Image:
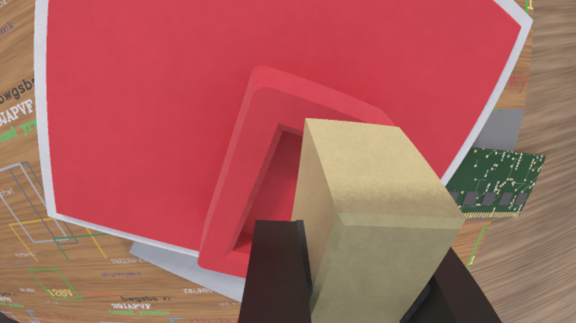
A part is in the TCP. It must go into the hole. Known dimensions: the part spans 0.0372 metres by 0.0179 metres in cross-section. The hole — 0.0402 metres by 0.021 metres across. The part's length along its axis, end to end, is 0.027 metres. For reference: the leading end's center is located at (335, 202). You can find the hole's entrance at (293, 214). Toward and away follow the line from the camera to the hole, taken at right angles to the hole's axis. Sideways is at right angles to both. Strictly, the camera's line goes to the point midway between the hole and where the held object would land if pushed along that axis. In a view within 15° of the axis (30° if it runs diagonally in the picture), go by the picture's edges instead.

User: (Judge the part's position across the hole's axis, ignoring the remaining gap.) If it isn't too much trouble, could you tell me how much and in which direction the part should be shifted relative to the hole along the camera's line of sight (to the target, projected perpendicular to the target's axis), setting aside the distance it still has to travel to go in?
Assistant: 9.2 mm away from the camera
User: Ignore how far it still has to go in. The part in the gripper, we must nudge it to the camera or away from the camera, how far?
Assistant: Away from the camera, 9.2 mm.
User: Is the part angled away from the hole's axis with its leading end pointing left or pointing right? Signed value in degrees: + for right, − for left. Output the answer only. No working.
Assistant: 0
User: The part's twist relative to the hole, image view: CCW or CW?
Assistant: CCW
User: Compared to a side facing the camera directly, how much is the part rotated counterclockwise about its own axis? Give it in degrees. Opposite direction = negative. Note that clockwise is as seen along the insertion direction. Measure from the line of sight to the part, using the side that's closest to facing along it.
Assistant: -25
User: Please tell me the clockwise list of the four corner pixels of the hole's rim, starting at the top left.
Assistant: (284, 134), (367, 163), (297, 271), (231, 255)
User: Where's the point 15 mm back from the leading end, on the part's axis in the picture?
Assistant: (349, 256)
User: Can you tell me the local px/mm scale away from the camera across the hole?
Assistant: 3.0
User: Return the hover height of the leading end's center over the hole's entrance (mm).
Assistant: 9.3
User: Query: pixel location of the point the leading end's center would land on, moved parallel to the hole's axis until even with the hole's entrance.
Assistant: (327, 177)
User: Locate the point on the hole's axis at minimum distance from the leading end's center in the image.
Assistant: (296, 241)
